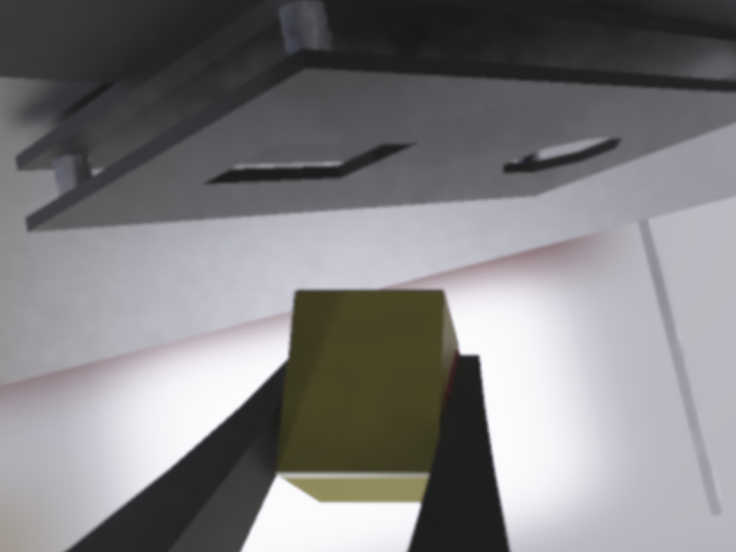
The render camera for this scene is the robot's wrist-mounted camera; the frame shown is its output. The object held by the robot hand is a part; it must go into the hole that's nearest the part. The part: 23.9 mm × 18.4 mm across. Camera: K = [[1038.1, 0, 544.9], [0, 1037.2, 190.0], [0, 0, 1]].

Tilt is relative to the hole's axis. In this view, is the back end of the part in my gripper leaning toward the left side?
Yes

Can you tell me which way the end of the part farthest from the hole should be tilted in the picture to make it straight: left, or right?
Right

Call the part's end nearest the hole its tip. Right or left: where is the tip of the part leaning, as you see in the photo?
right

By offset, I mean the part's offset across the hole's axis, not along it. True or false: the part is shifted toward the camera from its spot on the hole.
True

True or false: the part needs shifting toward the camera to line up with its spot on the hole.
False

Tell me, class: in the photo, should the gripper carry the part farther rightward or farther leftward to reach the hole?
It should carry it farther leftward.

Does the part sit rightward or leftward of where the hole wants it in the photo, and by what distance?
Rightward, 5.3 mm

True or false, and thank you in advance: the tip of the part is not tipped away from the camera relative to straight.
False

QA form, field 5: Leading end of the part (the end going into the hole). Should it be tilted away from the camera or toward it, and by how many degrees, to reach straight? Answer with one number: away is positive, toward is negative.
-13.5°

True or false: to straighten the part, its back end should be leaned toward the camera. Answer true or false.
false
